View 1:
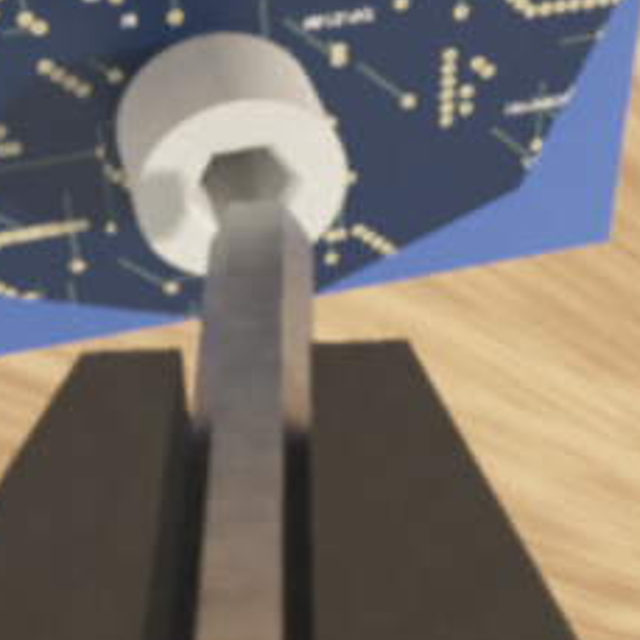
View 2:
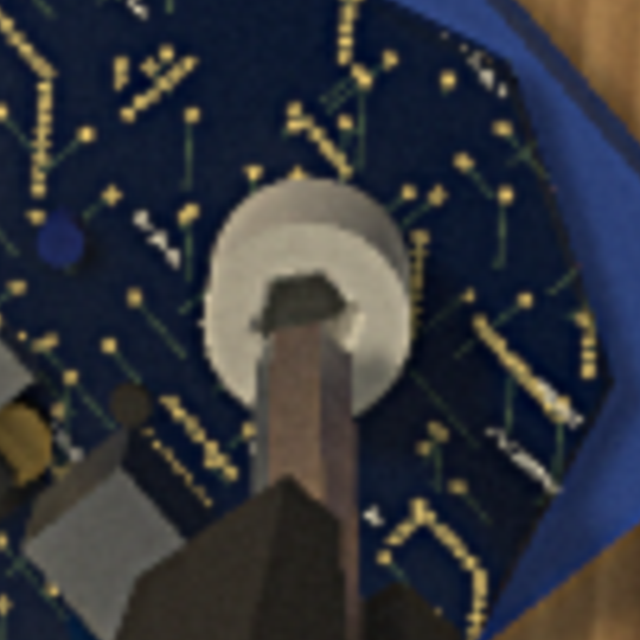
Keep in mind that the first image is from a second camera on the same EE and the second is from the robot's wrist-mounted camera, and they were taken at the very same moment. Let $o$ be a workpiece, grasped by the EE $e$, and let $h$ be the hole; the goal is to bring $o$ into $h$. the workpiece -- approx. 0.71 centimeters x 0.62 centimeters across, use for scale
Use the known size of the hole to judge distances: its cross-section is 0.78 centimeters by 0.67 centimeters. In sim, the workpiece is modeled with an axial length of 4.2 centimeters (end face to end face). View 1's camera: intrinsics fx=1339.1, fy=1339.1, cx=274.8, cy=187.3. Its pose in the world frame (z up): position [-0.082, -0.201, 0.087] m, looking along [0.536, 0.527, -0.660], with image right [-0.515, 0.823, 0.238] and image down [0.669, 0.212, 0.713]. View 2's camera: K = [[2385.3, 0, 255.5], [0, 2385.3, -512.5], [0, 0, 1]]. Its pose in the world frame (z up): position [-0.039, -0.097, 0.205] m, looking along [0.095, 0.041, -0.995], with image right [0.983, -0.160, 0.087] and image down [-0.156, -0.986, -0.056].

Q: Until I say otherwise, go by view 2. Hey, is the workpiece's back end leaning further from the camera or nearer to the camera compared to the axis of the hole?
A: Further
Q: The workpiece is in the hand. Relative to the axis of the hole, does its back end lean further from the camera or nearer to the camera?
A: Further
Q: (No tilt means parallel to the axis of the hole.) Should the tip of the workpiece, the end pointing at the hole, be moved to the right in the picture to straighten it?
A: Yes
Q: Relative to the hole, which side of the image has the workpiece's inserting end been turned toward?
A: Left
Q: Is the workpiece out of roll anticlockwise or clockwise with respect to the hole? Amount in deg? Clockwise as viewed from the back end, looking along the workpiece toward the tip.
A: 0.0°
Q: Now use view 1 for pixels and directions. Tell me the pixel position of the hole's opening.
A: (242, 192)
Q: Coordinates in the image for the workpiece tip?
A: (260, 237)
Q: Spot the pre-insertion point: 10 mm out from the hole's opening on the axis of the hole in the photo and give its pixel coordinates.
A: (275, 278)
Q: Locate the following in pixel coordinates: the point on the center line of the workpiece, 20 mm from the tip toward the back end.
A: (253, 417)
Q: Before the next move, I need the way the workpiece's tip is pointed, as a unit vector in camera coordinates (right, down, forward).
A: [0.01, -0.47, 0.88]
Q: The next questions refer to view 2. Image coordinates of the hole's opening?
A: (306, 324)
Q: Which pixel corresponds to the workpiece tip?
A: (302, 357)
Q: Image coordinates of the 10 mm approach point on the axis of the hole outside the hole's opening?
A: (301, 382)
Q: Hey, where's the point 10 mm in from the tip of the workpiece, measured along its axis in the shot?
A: (303, 456)
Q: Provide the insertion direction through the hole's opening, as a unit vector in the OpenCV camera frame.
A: [0.06, -0.07, 1.00]
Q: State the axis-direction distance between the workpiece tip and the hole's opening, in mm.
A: 5.7
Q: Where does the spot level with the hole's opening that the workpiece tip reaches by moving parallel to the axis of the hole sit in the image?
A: (305, 325)
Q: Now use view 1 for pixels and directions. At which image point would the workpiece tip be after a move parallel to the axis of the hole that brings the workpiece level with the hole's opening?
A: (242, 190)
